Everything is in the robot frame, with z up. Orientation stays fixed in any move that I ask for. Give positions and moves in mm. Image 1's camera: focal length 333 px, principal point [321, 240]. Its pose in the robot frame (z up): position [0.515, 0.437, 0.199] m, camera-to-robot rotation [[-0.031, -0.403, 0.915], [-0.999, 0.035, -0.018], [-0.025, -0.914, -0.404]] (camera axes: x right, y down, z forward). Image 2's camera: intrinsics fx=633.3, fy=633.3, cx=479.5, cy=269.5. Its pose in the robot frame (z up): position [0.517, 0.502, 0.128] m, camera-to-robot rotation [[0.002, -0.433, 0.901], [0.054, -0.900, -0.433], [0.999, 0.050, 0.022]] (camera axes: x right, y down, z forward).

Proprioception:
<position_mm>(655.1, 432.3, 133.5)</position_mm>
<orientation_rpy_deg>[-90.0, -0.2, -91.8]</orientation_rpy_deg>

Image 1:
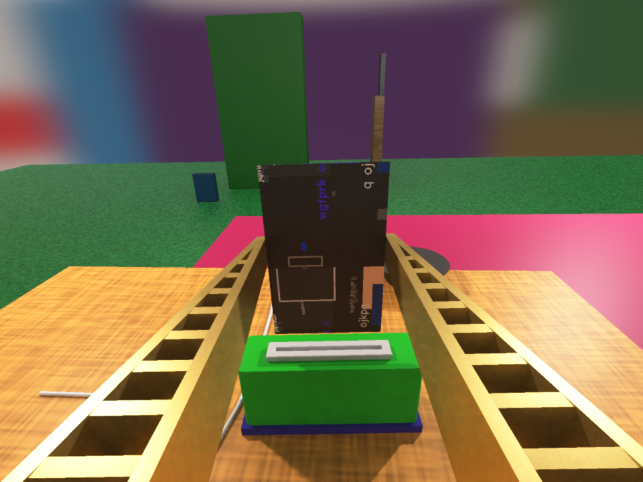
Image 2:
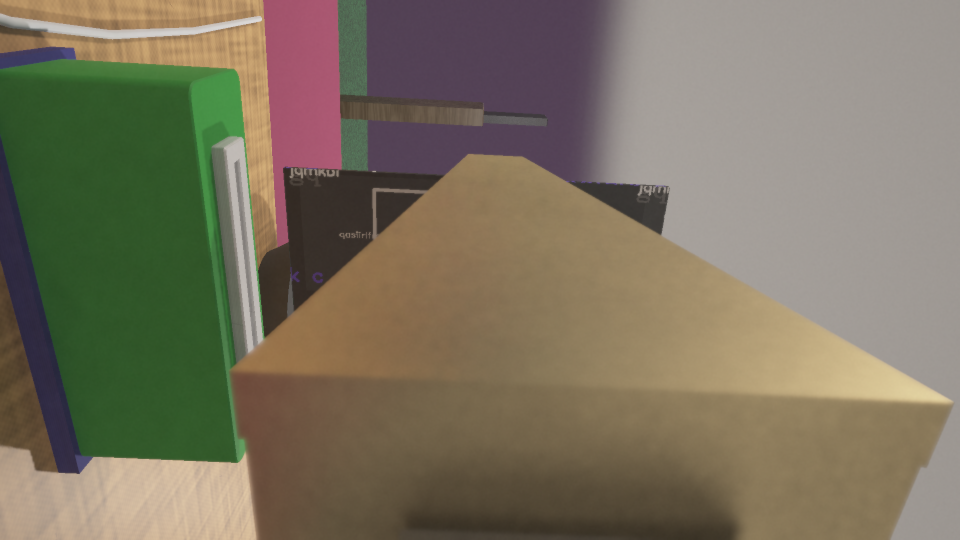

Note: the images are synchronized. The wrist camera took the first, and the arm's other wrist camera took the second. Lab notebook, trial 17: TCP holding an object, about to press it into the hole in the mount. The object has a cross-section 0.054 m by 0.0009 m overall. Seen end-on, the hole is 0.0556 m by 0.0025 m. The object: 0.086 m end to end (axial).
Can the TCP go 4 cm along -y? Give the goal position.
(655.1, 392.3, 133.5)

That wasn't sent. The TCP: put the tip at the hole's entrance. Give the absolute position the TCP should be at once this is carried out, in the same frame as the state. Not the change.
(655.3, 432.0, 123.3)
